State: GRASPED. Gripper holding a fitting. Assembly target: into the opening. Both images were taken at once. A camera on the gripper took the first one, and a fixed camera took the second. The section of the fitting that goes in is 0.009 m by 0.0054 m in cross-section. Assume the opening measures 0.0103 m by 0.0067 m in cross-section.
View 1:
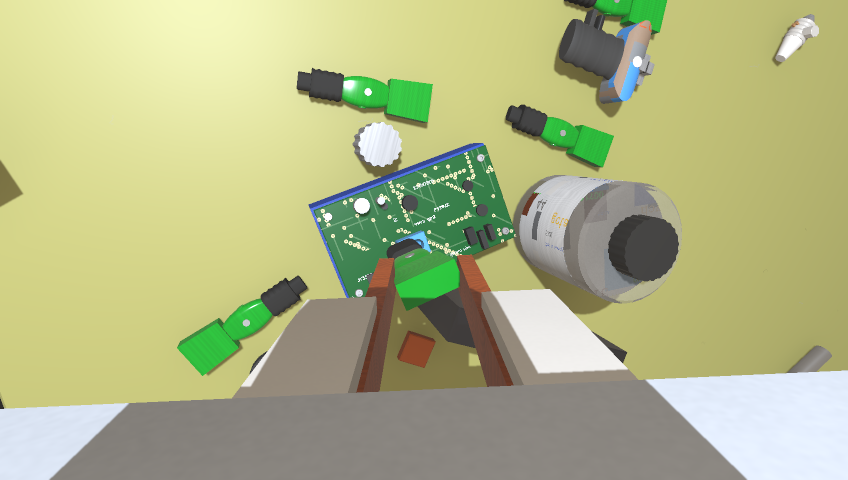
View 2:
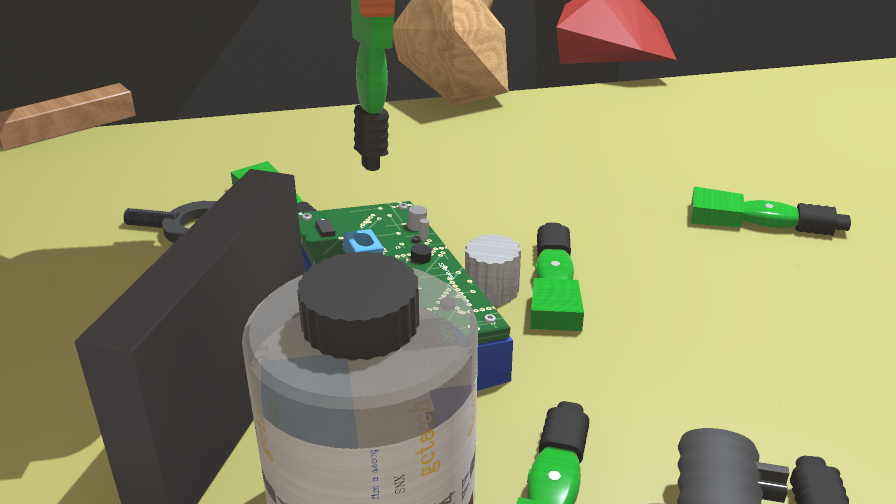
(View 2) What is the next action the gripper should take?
Swing the fitting's back end 3° right and 4° towards the camera, pivoting on its tip. Roll it 2° clockwise, as seen from its back end. Shift the fitting 1.1 mm left and 11.6 mm towards the camera. Then guide it straight in.
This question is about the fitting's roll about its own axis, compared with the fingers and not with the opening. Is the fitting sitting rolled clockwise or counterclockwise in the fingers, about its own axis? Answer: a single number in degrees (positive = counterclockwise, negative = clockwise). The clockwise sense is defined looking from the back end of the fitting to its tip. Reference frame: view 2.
20
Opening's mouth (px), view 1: (414, 246)
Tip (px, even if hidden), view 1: (401, 250)
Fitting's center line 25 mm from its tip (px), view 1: (409, 260)
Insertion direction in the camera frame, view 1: [-0.24, -0.08, 0.97]
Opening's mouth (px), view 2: (363, 239)
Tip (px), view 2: (370, 166)
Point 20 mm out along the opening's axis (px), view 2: (366, 191)
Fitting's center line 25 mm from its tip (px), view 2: (371, 101)
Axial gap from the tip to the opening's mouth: 24.7 mm
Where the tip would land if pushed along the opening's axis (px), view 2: (367, 224)
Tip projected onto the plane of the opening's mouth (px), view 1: (391, 245)
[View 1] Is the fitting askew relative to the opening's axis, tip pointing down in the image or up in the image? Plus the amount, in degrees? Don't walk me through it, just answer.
3° up
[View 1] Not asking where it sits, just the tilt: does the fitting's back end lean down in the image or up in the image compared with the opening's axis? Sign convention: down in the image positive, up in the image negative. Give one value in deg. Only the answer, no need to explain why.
3
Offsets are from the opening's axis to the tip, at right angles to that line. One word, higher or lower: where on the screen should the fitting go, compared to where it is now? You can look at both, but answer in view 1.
lower
